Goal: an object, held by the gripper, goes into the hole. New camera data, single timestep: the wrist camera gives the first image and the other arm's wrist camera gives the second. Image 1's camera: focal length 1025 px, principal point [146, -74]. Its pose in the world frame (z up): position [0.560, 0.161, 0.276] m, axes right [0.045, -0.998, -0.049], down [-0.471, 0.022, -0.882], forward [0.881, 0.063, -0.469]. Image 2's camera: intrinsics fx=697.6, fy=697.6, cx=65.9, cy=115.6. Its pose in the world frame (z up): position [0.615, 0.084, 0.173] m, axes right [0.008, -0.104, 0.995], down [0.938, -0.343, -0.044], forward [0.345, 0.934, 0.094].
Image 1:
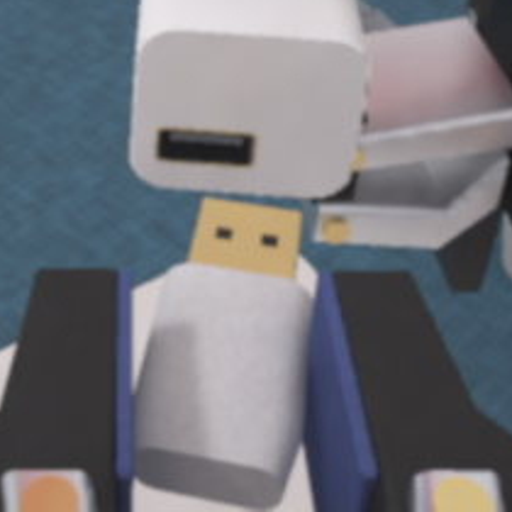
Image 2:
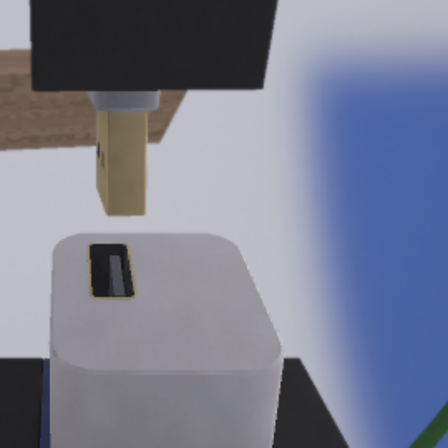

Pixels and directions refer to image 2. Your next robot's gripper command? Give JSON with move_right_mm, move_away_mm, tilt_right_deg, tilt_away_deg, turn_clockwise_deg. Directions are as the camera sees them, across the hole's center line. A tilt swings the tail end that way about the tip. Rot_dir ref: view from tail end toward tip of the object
{"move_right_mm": -0.9, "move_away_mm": 5.5, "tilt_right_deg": 1, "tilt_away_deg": -10, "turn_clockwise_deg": 3}
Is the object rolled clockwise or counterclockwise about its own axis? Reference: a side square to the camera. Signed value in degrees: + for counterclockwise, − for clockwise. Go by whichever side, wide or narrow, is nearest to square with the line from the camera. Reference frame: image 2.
8
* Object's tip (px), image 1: [251, 217]
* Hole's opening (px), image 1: [205, 147]
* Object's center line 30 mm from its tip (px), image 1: [213, 434]
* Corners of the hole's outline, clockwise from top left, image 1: [159, 128], [255, 135], [251, 166], [156, 159]
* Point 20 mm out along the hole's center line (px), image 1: [206, 260]
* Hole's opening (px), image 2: [110, 269]
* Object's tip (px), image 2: [119, 200]
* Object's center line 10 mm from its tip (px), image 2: [120, 118]
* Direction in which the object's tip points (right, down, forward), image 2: [0.00, 0.98, 0.18]
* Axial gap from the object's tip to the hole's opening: 12.9 mm
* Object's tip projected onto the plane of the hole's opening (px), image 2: [116, 293]
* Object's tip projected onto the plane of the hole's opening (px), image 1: [247, 147]
